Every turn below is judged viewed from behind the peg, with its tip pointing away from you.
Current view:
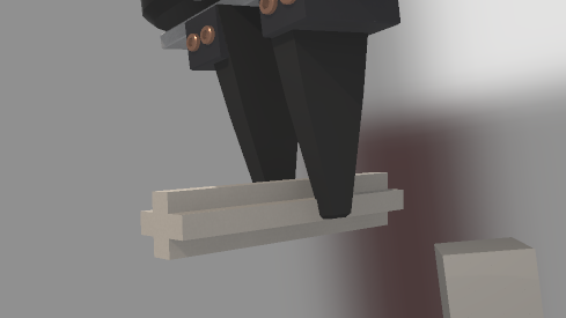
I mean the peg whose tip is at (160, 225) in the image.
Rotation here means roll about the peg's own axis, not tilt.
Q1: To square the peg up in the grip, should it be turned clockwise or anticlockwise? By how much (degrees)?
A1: clockwise, 7°

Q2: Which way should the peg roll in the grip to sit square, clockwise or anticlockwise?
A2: clockwise

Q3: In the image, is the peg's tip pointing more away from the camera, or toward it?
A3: toward
